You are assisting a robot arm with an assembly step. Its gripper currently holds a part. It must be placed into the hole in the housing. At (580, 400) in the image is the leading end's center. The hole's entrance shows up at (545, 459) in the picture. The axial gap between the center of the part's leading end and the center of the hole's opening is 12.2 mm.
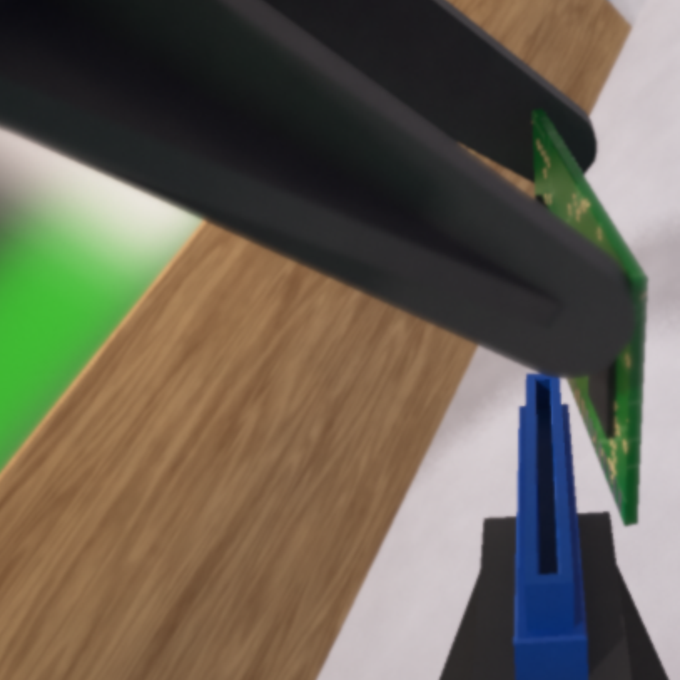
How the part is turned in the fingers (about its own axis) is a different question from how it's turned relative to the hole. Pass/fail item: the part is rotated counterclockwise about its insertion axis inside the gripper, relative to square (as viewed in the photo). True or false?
True
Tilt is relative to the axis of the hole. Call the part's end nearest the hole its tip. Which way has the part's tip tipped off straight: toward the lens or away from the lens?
Away from the lens, by 9°.
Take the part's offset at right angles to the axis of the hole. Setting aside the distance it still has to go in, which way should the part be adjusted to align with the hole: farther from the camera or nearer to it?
Farther
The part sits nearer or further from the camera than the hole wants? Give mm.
Nearer, 4.0 mm.
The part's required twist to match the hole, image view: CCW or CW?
CW
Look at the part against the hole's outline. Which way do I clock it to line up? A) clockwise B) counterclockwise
A
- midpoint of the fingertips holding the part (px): (599, 233)
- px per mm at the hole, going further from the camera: 4.2
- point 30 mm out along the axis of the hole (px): (539, 269)
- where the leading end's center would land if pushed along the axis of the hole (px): (581, 475)
